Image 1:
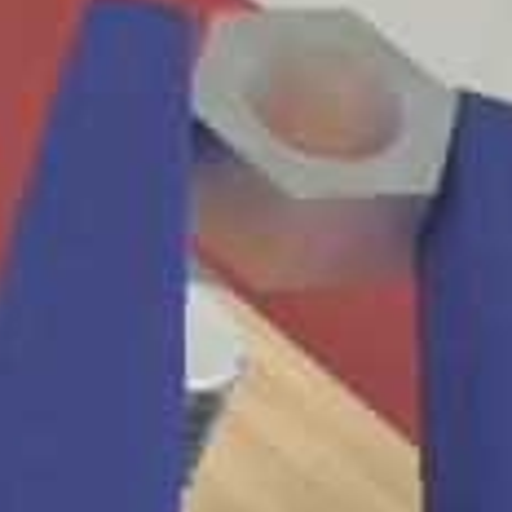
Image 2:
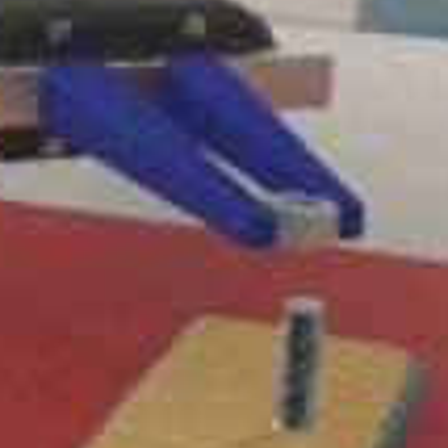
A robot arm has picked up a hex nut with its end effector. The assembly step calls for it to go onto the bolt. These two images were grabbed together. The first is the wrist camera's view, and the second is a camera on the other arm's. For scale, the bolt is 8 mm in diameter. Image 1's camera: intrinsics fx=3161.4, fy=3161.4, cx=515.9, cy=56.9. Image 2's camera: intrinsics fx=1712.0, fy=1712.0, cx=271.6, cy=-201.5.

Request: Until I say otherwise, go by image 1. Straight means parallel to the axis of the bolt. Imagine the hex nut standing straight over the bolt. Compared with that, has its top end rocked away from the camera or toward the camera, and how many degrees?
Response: Toward the camera, 3.5 degrees.
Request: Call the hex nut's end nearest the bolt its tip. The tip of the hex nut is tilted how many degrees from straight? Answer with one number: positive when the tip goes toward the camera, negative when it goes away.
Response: -3.5°
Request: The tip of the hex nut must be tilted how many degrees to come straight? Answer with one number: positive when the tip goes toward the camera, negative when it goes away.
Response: +3.5°
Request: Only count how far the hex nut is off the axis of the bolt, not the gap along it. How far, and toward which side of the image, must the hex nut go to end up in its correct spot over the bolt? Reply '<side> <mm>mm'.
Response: left 2.4mm
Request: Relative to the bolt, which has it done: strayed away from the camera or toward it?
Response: toward
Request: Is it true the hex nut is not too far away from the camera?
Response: Yes
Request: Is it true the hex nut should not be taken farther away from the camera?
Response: No
